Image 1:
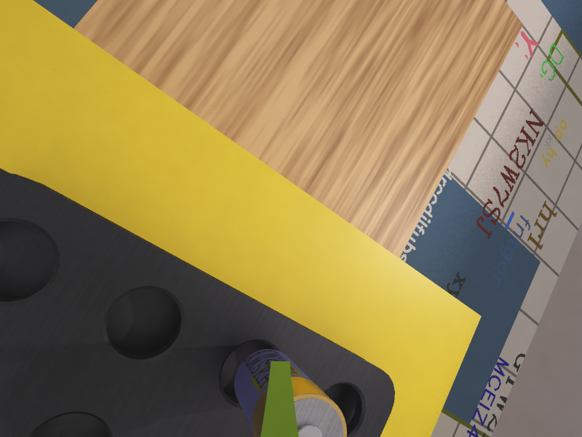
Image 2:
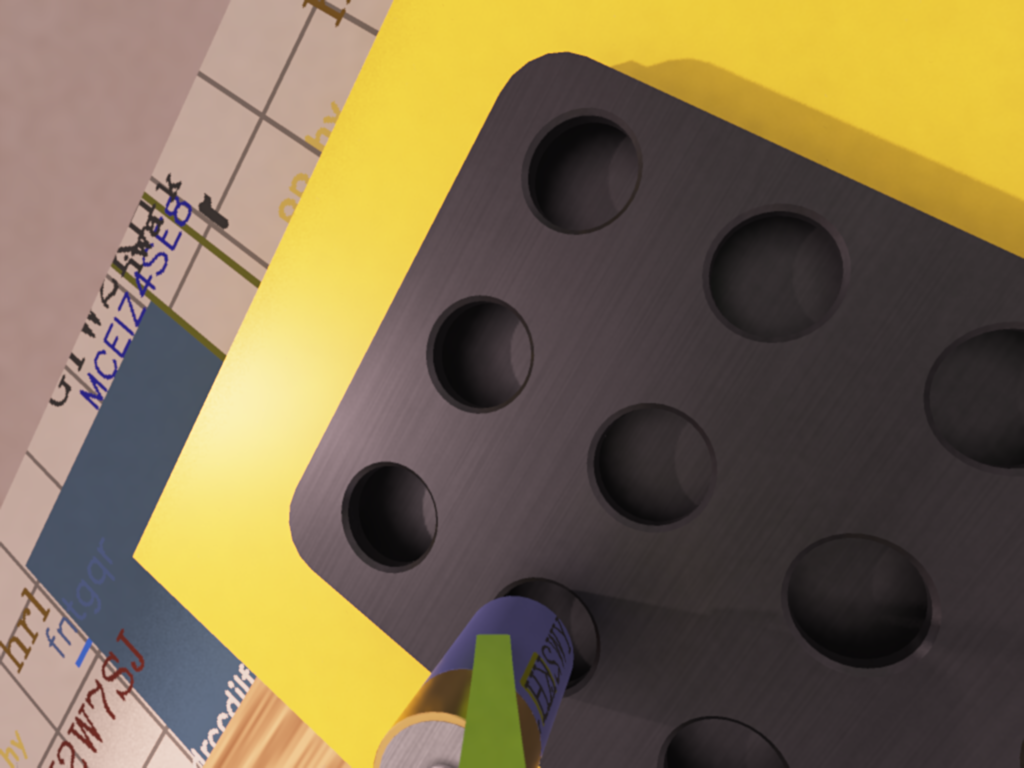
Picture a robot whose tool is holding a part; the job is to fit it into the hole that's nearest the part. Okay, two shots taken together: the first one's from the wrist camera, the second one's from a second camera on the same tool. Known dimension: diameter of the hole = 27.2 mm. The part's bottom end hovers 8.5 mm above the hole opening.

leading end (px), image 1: (265, 380)
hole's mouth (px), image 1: (253, 374)
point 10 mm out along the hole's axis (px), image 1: (261, 383)
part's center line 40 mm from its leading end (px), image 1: (295, 424)
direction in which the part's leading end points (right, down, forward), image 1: [-0.30, 0.05, 0.95]
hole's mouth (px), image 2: (540, 638)
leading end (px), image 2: (518, 649)
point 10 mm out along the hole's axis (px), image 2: (526, 653)
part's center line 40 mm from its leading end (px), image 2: (463, 752)
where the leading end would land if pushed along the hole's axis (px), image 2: (531, 636)
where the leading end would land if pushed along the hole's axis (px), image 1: (258, 373)
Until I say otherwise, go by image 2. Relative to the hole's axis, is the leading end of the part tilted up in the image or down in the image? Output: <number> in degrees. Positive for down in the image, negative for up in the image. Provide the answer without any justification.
-4.3
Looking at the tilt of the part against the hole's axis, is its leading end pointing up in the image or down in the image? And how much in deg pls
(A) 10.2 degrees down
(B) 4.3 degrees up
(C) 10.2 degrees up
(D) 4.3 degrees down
B
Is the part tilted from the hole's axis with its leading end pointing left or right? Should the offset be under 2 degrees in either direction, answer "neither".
left
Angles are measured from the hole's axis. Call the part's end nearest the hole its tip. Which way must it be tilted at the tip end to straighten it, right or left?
right
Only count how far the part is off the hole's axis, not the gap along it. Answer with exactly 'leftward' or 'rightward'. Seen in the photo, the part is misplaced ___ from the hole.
leftward
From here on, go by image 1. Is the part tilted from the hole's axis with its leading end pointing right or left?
right
